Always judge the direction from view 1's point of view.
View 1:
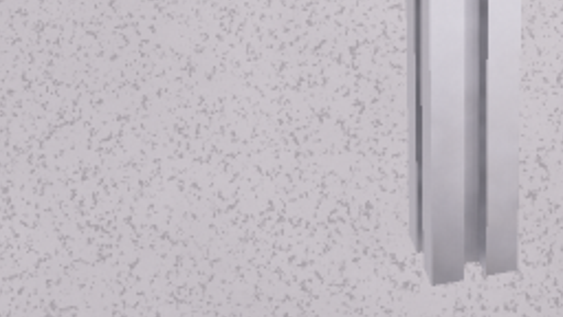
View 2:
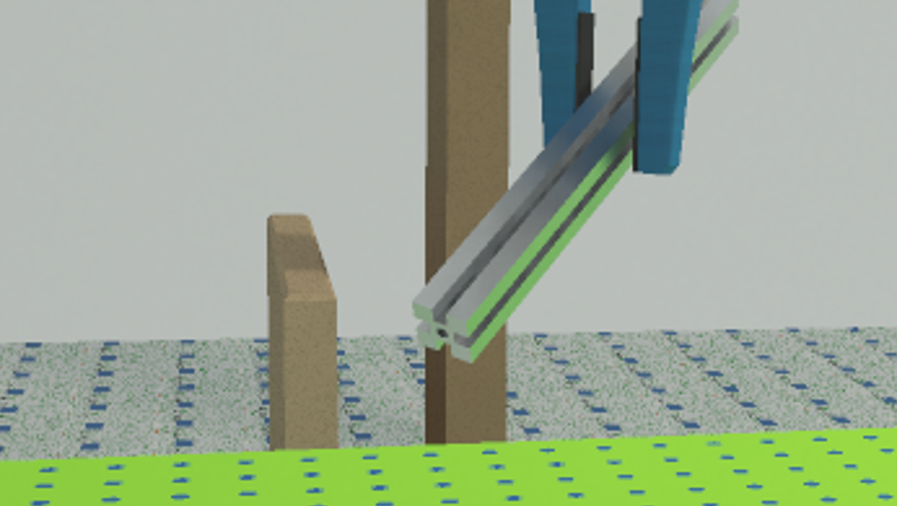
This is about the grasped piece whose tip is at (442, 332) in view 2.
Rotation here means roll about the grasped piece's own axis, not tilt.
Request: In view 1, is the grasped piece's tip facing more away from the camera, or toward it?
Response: away
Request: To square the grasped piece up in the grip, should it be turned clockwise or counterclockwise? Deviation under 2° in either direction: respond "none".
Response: clockwise
